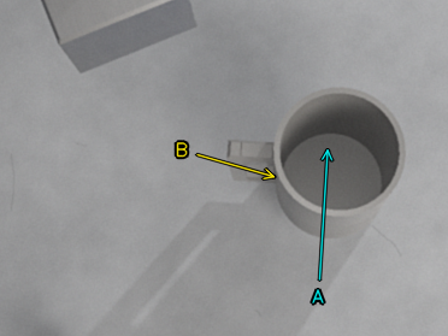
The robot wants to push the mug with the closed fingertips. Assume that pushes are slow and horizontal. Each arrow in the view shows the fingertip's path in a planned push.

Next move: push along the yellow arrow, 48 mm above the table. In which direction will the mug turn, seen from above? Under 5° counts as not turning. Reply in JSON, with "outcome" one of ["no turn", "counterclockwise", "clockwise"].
{"outcome": "counterclockwise"}

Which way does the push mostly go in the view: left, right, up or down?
right

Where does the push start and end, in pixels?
From (197, 154) to (273, 176)
